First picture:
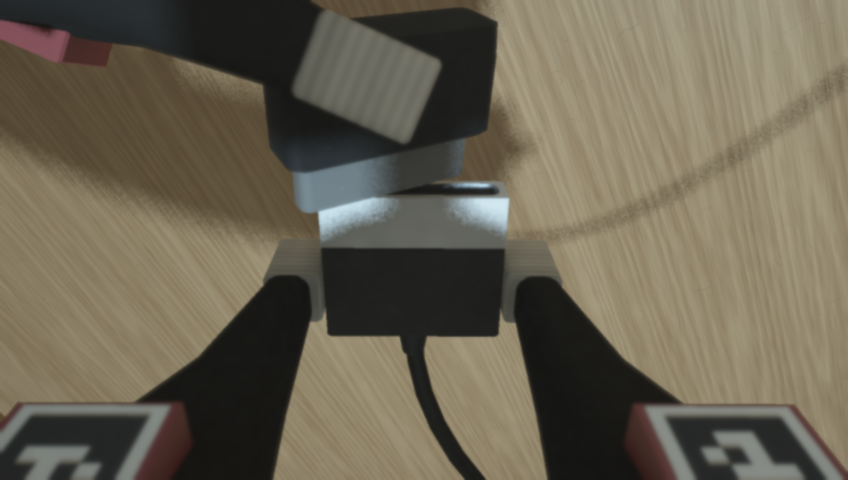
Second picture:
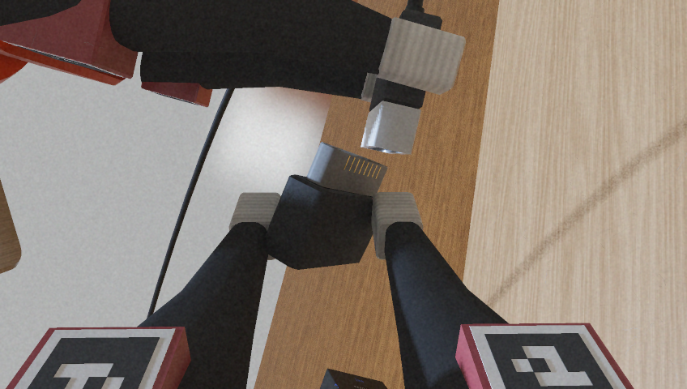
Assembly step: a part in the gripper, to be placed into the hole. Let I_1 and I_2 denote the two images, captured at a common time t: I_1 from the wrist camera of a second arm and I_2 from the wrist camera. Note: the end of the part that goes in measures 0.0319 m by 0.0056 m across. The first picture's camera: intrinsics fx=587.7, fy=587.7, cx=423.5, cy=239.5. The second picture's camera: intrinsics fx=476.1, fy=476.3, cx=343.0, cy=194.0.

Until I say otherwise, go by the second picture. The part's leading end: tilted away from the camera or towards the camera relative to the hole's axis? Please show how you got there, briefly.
Leading end at [358, 155]
20 mm back along its center line: [327, 227]
If it were straight, that would be at [340, 232]
The difference has a component of 0.3 px away from the camera
At about 0.63 px/mm, that's 0.3 / 0.63 = 0.5 mm
Its back end leans asin(0.5 / 20) = 1° that way, so its leading end points towards the camera
Answer: Towards

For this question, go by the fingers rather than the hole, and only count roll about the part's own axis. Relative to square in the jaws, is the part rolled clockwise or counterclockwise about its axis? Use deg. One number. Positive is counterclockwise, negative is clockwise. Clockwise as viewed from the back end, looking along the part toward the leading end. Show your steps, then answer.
Across its leading end, its midline runs from [349, 151] to [367, 159]
Square in the fingers, that would run from [347, 151] to [368, 159]
So it's rolled about 31° counterclockwise
Answer: 31

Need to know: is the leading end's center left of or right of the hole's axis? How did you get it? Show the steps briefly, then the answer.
Leading end at [358, 155], hole at [382, 150]
Gap along the axis ≈ 2.8 mm
Pushed straight in, it lands at [360, 144]
Its miss has a component of 22.6 px left
Scale that way ≈ 3.89 px/mm
Offset = 22.6 / 3.89 = 5.8 mm
Answer: Left

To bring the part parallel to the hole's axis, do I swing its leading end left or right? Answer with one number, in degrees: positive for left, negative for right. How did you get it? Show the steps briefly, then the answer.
Leading end at [358, 155]
20 mm back along its center line: [327, 227]
If it were straight, that would be at [340, 232]
The difference has a component of 13.9 px left
At about 3.91 px/mm, that's 13.9 / 3.91 = 3.6 mm
Its back end leans asin(3.6 / 20) = 10° that way, so its leading end points right
Answer: 10

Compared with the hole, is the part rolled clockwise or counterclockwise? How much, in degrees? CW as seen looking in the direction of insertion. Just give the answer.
Counterclockwise, 30 deg

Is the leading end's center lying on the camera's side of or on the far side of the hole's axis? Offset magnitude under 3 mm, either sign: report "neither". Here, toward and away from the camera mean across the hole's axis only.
Camera's side

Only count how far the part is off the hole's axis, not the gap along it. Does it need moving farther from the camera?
Yes.

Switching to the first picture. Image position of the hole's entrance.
[413, 189]

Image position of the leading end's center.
[383, 186]

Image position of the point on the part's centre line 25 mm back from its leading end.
[385, 46]

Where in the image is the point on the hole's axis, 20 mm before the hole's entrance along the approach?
[413, 82]

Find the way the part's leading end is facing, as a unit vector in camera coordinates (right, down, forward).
[-0.05, 0.81, 0.59]

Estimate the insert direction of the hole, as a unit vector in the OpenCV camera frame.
[-0.01, 0.90, 0.44]

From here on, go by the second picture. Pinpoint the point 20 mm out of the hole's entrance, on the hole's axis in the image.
[365, 223]

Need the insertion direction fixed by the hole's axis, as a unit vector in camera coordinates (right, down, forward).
[0.22, -0.97, -0.08]

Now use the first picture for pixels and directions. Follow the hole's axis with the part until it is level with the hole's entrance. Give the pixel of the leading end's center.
[383, 201]
